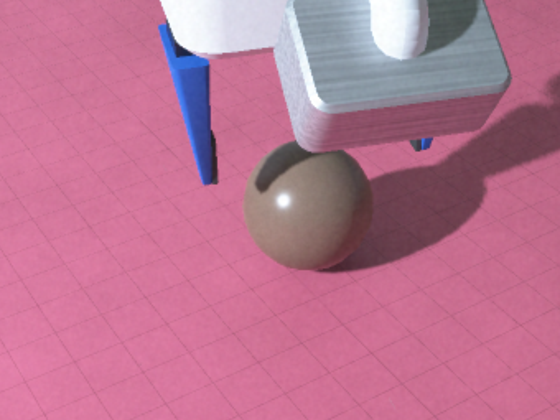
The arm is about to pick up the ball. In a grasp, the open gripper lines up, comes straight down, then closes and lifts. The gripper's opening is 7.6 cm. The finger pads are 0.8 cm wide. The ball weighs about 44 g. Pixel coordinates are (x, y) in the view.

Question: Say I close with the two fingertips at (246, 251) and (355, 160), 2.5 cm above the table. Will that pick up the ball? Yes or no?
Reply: Yes
